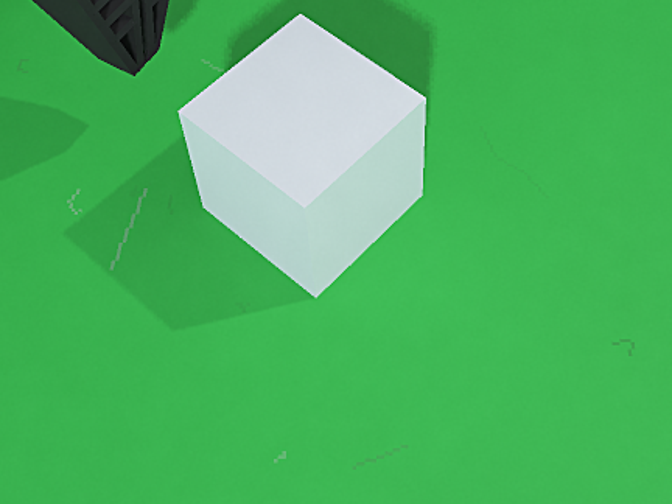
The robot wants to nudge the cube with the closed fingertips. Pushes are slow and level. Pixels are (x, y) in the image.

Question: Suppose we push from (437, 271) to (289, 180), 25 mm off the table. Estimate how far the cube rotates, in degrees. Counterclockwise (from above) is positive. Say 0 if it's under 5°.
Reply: -18
